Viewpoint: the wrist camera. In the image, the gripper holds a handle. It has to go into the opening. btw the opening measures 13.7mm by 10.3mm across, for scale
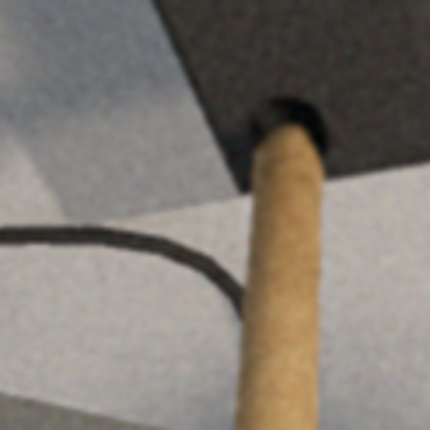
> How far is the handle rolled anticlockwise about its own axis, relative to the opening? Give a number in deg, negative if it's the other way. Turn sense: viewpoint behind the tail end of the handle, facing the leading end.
0.0
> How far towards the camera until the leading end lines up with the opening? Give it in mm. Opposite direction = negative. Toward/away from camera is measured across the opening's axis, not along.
-0.2
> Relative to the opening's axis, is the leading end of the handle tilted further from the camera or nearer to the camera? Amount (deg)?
0.0°
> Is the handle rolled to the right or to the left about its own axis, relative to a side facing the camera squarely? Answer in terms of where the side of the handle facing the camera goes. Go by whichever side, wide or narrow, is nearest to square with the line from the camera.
Left
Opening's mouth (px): (289, 132)
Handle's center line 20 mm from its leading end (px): (284, 265)
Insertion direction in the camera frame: [0.00, -0.64, 0.77]
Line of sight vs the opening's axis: 45.3°
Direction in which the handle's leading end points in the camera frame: [0.01, -0.64, 0.77]
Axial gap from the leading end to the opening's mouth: 2.4 mm
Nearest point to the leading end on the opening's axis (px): (288, 145)
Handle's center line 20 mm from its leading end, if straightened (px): (285, 265)
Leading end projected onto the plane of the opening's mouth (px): (291, 131)
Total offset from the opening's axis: 0.3 mm
